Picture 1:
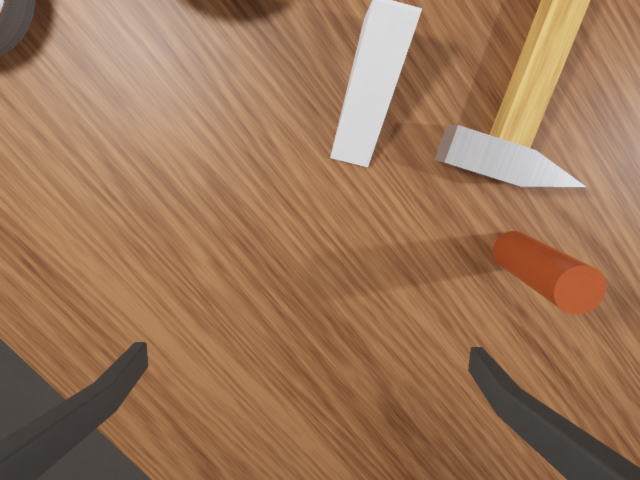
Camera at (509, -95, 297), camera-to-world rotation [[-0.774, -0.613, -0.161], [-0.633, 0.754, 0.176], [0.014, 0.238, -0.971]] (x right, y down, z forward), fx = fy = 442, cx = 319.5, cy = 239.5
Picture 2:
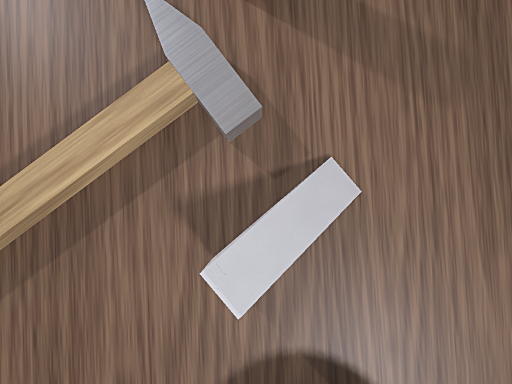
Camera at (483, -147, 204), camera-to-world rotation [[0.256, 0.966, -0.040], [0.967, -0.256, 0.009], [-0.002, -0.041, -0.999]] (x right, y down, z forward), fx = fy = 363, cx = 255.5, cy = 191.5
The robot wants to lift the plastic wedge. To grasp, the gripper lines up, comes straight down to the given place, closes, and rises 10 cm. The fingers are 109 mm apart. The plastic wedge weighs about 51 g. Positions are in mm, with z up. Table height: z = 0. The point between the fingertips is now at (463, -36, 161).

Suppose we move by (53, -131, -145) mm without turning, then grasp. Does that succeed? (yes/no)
yes

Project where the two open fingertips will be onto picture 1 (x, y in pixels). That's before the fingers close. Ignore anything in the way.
(288, 21) and (474, 27)

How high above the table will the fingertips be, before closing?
16 mm

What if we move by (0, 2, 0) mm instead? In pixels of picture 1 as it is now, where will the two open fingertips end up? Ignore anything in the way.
(143, 359) and (464, 364)
